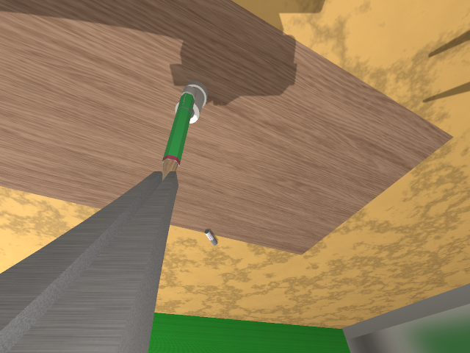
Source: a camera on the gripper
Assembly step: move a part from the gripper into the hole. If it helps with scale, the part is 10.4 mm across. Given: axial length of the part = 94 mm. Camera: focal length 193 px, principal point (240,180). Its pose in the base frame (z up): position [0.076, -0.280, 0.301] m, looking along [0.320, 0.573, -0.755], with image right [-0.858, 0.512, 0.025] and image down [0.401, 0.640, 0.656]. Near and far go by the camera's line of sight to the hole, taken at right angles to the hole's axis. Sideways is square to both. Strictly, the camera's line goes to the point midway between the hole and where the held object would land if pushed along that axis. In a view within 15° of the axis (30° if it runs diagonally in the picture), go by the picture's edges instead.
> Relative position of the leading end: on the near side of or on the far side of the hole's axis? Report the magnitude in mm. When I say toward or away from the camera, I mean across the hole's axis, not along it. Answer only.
near side, 18 mm
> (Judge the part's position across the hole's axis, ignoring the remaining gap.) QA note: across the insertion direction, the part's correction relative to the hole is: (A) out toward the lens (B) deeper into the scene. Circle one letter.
B
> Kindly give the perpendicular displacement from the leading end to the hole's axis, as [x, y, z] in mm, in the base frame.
[14.3, 12.7, 0.0]
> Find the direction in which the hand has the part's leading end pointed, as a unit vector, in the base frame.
[-0.21, -0.24, -0.95]
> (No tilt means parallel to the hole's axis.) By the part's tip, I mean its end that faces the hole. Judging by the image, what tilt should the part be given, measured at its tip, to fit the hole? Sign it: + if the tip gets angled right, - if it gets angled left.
8°
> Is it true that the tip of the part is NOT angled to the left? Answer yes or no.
no
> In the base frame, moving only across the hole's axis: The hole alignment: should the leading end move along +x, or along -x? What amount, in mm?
+x, 14 mm
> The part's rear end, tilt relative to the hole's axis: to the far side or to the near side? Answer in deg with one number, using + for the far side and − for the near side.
17
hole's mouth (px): (187,112)
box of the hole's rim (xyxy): [180, 105, 194, 118]
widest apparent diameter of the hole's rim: 15 px
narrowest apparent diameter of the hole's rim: 13 px
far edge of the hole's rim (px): (184,117)
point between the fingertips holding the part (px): (167,177)
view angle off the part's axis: 37°
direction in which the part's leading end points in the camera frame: [0.03, -0.86, 0.51]
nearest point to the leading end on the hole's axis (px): (186,113)
